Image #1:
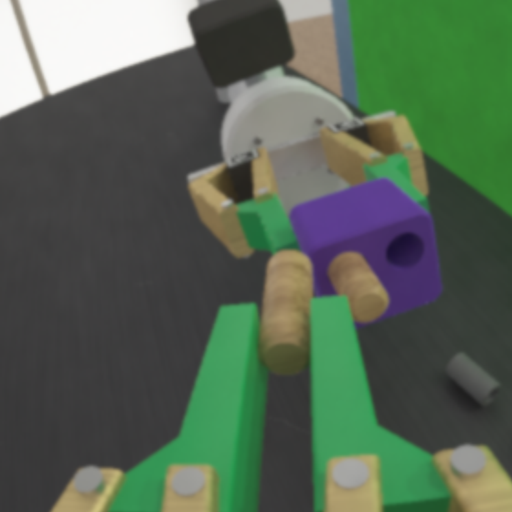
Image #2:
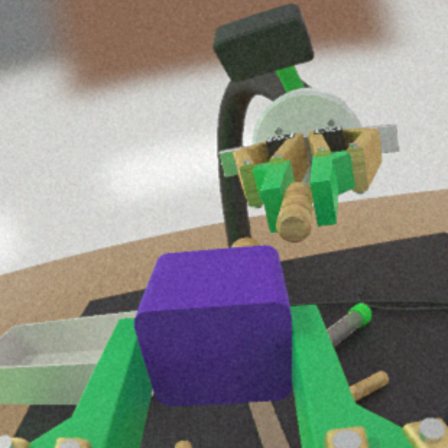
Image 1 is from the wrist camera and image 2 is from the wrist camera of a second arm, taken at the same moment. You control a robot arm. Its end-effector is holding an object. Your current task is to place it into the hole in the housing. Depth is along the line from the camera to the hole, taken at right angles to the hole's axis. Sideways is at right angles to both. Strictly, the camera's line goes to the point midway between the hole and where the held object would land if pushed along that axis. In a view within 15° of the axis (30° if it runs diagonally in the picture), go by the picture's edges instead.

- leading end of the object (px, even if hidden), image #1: (290, 266)
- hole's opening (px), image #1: (405, 251)
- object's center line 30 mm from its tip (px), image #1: (286, 341)
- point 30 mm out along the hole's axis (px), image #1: (451, 307)
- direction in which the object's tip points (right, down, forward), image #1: [-0.04, -0.55, 0.84]
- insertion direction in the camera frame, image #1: [-0.24, -0.50, 0.83]
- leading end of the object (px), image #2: (293, 228)
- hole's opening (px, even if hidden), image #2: (191, 281)
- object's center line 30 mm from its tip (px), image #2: (298, 198)
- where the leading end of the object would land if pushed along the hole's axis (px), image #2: (296, 238)
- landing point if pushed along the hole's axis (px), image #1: (285, 253)

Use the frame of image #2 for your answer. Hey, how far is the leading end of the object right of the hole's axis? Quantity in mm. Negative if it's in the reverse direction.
32

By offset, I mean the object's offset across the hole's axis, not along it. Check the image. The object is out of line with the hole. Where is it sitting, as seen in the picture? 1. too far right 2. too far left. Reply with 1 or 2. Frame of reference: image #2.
1

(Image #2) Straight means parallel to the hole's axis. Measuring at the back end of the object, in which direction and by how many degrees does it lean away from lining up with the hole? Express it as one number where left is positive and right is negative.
-11°

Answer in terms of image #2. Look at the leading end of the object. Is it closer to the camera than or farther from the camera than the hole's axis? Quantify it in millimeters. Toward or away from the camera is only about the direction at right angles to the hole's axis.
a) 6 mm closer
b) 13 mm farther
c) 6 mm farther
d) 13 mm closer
d

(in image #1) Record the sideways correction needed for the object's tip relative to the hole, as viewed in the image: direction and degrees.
Left, 11°
